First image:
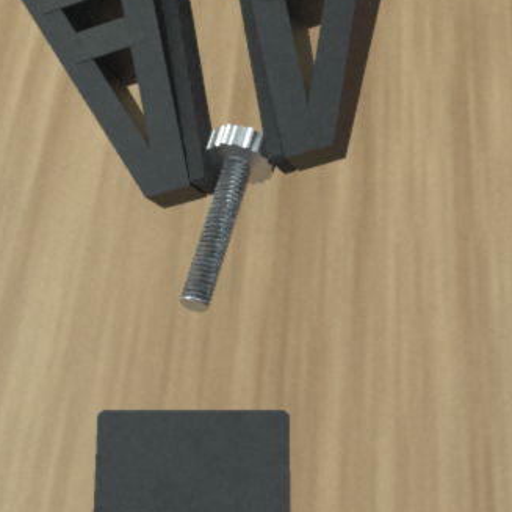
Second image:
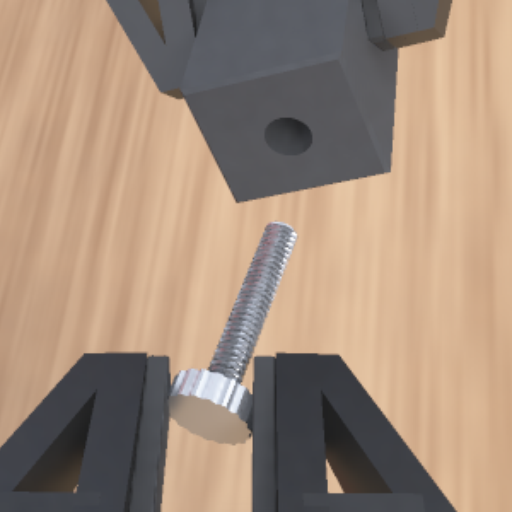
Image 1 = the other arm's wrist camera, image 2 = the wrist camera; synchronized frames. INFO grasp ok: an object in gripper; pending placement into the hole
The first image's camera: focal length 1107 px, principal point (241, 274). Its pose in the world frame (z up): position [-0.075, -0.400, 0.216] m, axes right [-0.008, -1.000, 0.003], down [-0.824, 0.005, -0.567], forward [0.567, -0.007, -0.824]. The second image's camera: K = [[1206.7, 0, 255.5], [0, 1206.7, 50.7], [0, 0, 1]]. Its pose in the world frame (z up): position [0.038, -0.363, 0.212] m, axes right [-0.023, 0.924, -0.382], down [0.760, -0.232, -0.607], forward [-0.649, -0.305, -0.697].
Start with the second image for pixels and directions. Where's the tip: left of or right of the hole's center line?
Right
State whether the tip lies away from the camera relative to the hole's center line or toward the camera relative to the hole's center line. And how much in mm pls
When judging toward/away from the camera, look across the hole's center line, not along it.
1 mm away
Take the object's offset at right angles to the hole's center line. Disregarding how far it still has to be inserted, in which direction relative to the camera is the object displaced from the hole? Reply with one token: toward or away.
away
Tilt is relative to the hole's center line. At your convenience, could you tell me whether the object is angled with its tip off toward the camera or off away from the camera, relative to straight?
Toward
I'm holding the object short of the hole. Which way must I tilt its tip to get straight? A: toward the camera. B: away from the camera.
B
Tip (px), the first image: (193, 305)
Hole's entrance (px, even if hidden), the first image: (195, 426)
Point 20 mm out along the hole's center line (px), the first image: (198, 218)
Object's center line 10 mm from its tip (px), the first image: (222, 215)
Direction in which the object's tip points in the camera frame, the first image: [-0.26, 0.87, -0.42]
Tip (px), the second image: (282, 231)
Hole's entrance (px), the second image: (288, 136)
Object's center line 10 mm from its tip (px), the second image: (243, 329)
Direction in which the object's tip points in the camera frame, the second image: [0.33, -0.70, 0.64]
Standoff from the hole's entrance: 12 mm
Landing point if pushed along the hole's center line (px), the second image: (296, 145)
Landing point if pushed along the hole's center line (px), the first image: (191, 429)
